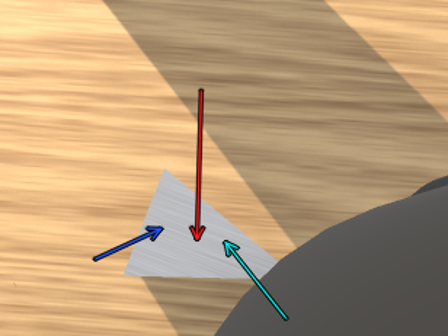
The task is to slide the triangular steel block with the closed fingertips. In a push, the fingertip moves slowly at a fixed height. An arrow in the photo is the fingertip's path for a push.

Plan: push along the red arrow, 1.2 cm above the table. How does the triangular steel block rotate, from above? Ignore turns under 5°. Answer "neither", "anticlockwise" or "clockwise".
anticlockwise
